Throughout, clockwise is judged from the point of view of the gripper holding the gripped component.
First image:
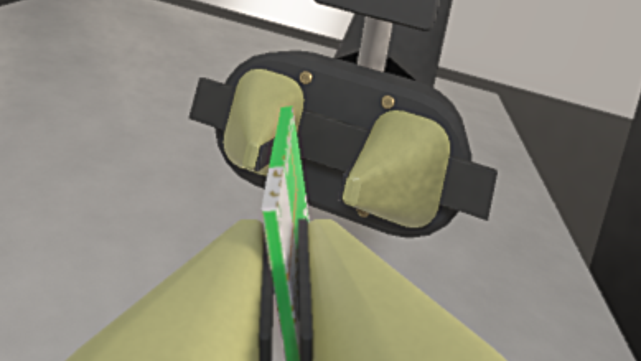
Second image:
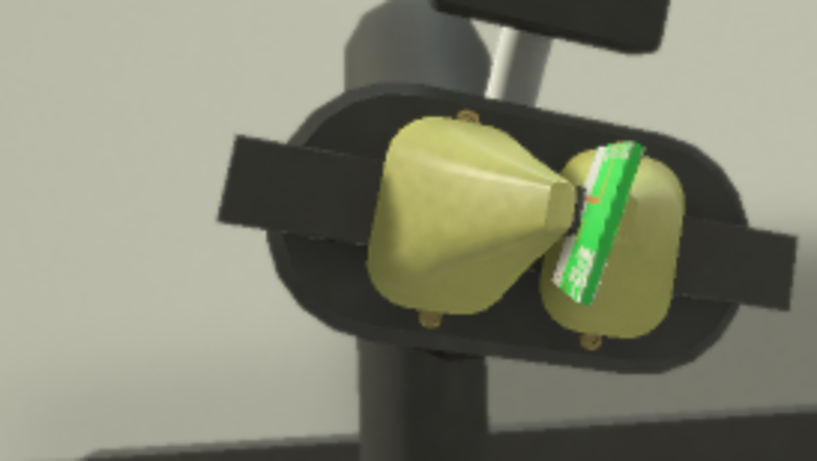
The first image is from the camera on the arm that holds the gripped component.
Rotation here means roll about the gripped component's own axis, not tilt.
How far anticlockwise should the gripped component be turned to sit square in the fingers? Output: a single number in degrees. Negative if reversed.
-8
